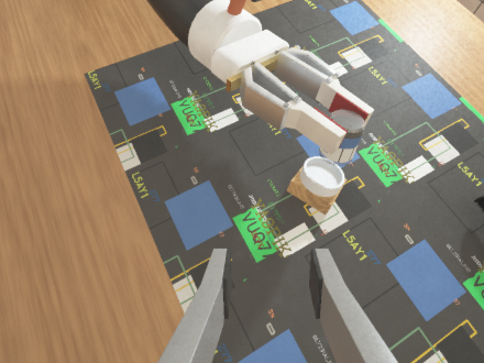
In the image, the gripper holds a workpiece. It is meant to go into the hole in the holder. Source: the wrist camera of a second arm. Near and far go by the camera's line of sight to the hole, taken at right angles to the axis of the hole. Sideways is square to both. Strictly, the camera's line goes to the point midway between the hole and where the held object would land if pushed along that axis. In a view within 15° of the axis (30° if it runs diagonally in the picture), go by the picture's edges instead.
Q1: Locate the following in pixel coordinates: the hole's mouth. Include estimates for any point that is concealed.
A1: [324, 171]
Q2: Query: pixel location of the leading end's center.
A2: [335, 155]
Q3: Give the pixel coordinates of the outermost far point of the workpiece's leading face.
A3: [339, 147]
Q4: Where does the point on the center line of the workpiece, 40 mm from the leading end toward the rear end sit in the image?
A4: [346, 123]
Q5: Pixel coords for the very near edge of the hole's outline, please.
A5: [318, 183]
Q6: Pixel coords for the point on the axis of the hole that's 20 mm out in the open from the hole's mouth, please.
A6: [332, 158]
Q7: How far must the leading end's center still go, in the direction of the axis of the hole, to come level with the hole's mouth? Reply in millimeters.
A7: 26.9 mm
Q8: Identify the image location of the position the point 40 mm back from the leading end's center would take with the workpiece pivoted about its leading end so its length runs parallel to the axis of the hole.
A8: [352, 123]
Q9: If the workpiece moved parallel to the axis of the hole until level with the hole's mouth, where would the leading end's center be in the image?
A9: [324, 174]
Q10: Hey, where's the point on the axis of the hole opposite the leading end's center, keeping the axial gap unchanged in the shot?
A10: [334, 153]
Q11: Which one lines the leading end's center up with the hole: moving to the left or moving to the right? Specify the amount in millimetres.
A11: Left, 1.2 mm
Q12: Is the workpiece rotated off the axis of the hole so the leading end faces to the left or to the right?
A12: Right
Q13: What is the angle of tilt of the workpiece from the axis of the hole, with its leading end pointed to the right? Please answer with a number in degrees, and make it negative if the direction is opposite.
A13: 7
